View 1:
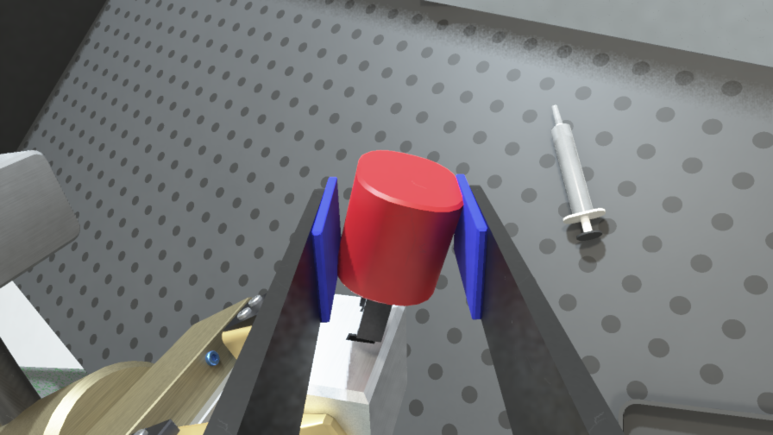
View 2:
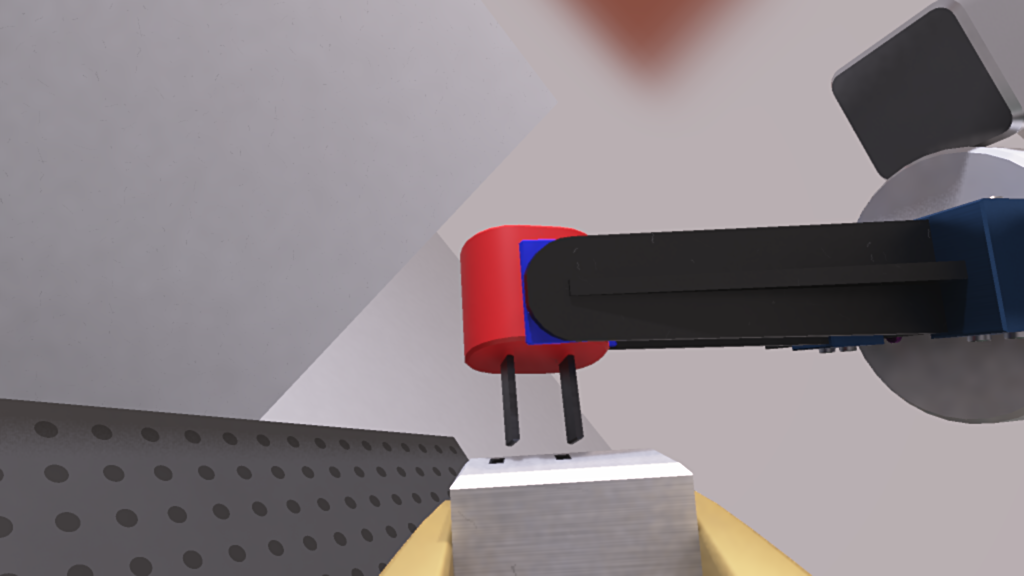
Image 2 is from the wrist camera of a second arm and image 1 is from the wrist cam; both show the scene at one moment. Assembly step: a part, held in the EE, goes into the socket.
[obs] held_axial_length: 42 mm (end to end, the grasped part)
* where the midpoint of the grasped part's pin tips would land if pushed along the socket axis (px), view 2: (545, 457)
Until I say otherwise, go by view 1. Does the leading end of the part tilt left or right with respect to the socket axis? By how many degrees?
left, 15°
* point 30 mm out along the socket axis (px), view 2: (520, 304)
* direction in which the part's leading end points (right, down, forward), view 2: [0.07, 0.91, -0.40]
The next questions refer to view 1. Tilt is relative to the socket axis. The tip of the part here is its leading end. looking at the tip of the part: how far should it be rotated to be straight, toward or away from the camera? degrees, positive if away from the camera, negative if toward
-4°
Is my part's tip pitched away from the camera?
Yes.
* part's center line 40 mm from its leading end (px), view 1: (408, 184)
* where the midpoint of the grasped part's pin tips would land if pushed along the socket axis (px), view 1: (369, 331)
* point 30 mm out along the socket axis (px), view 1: (363, 222)
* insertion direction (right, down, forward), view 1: [0.03, 0.91, 0.41]
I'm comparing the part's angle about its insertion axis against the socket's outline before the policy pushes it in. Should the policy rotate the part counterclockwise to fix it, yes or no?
No.
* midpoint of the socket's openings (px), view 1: (368, 323)
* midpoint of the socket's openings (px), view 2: (529, 459)
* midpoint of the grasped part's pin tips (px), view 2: (544, 442)
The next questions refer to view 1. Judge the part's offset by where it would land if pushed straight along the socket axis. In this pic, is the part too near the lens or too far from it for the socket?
Too near
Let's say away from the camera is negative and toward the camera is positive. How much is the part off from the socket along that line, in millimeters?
+3.3 mm
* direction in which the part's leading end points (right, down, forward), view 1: [-0.23, 0.87, 0.44]
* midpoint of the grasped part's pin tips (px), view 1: (369, 322)
